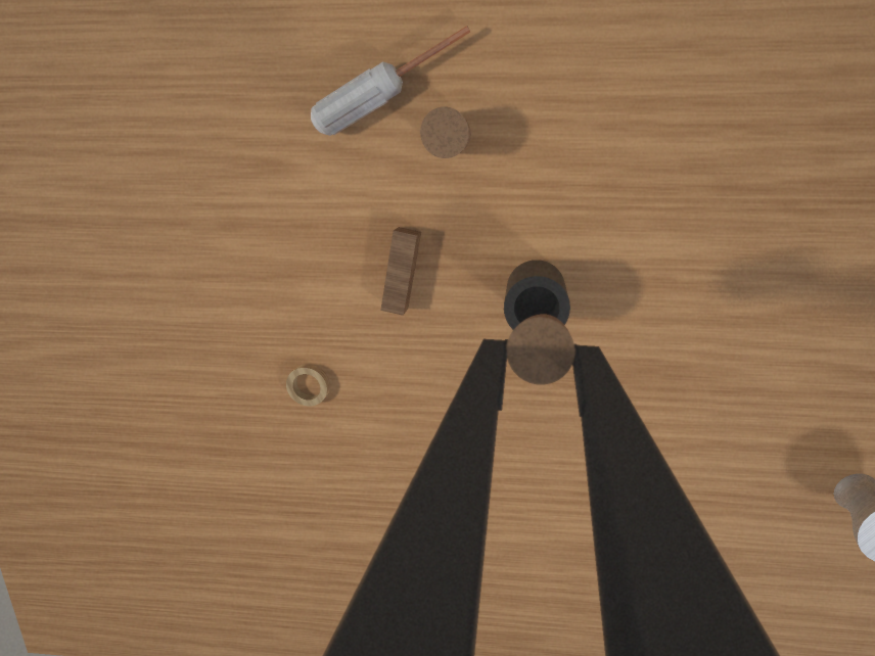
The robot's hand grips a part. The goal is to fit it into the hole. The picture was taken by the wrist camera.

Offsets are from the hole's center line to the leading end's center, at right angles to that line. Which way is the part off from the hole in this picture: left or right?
right
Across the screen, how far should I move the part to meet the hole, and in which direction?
2 mm to the left
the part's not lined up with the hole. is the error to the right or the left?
to the right
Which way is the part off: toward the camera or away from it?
Toward the camera, 4 mm.
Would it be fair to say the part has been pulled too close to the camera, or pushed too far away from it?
pulled
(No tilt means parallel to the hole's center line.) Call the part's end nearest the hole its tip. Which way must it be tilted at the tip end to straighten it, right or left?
left
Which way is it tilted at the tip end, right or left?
right
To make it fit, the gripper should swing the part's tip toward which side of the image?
Left
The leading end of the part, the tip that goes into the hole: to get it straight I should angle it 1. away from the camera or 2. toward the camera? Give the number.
2
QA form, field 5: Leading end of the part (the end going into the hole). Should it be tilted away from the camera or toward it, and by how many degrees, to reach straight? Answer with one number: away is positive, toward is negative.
-11°
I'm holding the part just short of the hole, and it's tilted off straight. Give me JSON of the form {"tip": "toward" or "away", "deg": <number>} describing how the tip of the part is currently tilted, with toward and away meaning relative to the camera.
{"tip": "away", "deg": 11}
